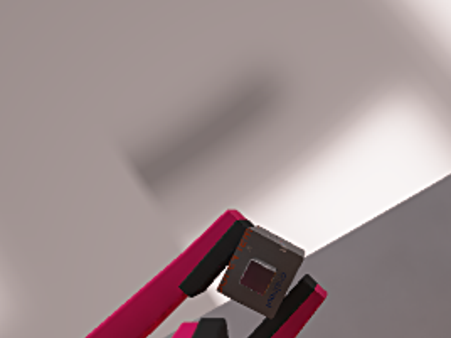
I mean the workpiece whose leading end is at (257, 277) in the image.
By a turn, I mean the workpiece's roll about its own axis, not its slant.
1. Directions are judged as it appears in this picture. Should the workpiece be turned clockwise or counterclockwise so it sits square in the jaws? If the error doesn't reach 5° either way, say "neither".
clockwise
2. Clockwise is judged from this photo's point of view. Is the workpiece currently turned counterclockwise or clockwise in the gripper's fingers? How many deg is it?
counterclockwise, 14.4°
